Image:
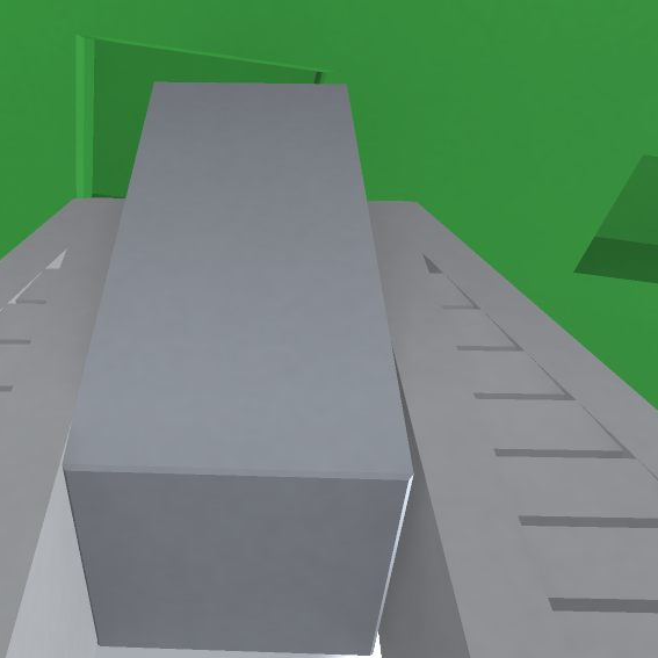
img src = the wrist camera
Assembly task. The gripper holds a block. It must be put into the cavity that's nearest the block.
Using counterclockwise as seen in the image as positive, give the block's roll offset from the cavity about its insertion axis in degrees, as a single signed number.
8
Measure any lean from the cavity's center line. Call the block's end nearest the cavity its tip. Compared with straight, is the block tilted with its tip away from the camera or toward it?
It's tilted with its tip away from the camera.
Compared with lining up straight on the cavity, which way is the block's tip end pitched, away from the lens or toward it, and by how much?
Away from the lens, 6°
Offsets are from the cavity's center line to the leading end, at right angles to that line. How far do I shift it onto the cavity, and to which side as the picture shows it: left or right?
4.8 mm to the left
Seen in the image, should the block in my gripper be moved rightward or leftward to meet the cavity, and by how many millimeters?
Leftward, 4.8 mm
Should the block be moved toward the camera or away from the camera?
away from the camera
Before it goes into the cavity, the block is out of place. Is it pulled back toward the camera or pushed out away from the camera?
Pulled back
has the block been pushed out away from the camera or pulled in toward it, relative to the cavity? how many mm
pulled in toward the camera, 4.0 mm
